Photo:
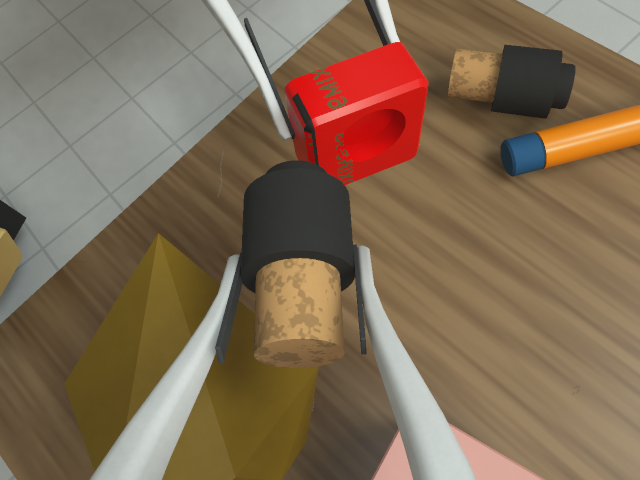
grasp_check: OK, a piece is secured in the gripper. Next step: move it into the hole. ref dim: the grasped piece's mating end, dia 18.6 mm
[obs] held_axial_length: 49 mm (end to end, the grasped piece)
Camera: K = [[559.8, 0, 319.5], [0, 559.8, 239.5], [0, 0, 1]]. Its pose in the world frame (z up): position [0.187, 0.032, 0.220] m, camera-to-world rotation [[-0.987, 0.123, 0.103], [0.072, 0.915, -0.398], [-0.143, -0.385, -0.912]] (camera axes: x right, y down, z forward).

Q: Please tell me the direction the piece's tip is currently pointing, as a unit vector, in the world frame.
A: [-0.02, -0.99, -0.12]

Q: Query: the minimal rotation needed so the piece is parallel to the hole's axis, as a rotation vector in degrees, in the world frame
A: [-5, -2, 20]

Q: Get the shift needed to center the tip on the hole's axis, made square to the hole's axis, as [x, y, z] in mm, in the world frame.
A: [-23.3, -7.9, -2.6]

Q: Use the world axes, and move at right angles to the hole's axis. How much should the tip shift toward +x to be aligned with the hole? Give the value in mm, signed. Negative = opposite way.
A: -23.3

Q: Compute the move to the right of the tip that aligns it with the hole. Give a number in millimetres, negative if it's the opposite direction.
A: 24.0

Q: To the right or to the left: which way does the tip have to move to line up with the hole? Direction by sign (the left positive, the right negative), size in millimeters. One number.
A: -24.0

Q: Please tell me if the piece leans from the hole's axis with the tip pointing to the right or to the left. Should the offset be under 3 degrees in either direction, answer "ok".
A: Right

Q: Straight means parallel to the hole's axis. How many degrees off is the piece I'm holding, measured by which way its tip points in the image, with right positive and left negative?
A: 19.0°

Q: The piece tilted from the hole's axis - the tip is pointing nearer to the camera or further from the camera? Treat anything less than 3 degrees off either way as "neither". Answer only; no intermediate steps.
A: Further

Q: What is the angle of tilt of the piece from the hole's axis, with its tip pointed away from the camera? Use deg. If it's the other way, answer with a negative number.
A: 8.3

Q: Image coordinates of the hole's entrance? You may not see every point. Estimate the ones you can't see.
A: (371, 136)

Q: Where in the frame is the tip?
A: (296, 180)

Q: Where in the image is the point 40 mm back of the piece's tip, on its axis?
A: (298, 317)

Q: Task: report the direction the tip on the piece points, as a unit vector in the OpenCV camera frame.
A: [-0.03, -0.87, 0.50]

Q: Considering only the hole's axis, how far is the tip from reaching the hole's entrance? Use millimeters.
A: 4.7 mm

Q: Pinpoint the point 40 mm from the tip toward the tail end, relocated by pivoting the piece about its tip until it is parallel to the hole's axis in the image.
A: (356, 307)

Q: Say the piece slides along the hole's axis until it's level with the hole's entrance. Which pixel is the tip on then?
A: (290, 167)
